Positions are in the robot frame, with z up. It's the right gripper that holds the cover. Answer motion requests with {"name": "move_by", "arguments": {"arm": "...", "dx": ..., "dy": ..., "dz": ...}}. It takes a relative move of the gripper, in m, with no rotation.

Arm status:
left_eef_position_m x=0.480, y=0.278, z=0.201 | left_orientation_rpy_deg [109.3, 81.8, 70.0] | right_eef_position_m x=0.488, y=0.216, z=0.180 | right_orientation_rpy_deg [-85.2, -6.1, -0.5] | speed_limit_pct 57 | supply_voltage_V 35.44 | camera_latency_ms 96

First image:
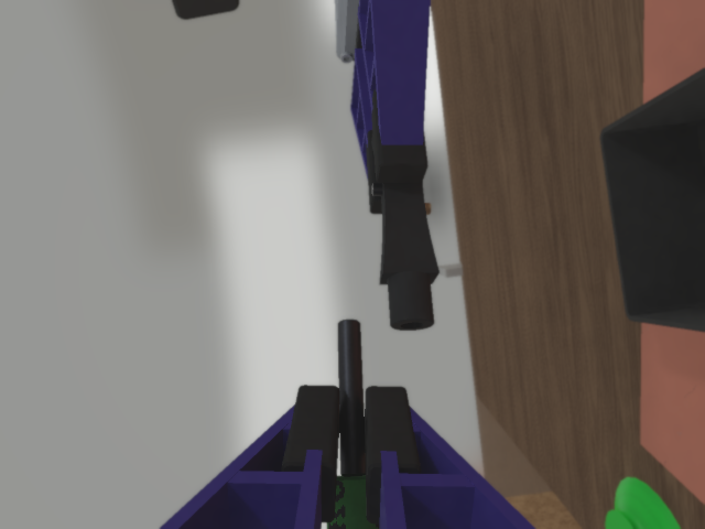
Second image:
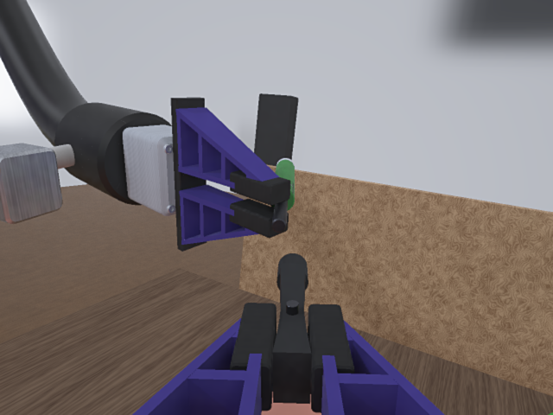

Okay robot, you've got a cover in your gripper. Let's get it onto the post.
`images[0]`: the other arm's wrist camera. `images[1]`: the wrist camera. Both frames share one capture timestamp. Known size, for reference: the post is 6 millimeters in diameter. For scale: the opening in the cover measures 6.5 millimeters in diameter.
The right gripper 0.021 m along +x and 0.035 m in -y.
{"name": "move_by", "arguments": {"arm": "right", "dx": 0.021, "dy": -0.035, "dz": 0.000}}
